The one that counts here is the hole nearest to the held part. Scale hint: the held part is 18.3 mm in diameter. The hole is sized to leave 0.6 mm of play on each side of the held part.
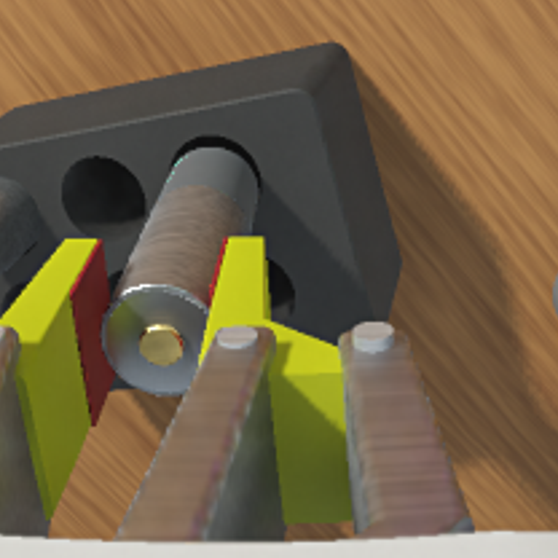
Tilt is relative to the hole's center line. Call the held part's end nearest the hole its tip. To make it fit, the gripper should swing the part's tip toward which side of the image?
Right

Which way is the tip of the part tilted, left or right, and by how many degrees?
Left, 9 degrees

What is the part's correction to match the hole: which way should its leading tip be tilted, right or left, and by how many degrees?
Right, 9 degrees

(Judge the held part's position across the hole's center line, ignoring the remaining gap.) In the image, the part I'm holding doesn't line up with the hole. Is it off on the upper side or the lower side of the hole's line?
lower

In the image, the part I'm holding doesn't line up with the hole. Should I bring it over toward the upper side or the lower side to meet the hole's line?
upper
